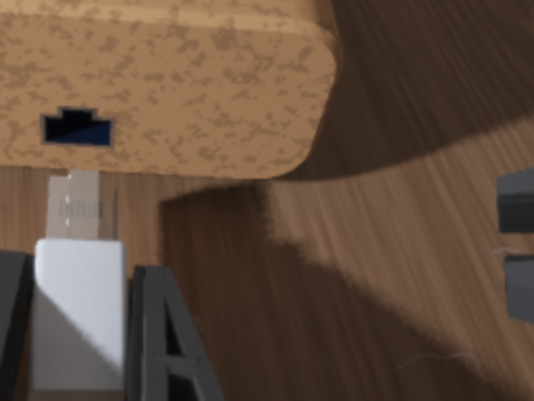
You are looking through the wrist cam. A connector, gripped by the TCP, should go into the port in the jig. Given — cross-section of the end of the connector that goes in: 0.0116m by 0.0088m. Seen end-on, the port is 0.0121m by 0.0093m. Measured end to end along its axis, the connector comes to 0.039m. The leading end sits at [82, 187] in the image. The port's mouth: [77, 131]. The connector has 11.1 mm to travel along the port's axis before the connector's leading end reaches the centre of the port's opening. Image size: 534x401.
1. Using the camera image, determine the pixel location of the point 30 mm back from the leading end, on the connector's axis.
[77, 349]
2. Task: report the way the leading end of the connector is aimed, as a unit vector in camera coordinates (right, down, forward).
[-0.05, -0.75, 0.66]
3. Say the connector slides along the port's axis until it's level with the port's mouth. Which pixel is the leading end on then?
[86, 140]
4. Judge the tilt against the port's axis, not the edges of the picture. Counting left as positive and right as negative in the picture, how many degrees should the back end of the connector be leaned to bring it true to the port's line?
3.1°
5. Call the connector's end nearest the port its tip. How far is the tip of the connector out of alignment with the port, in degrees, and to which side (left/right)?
3.1 degrees, left
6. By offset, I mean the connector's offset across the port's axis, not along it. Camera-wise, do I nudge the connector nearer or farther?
nearer
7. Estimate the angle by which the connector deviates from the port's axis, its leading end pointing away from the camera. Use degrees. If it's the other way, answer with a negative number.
-1.1
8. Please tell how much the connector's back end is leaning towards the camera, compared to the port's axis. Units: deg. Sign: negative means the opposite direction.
-1.1
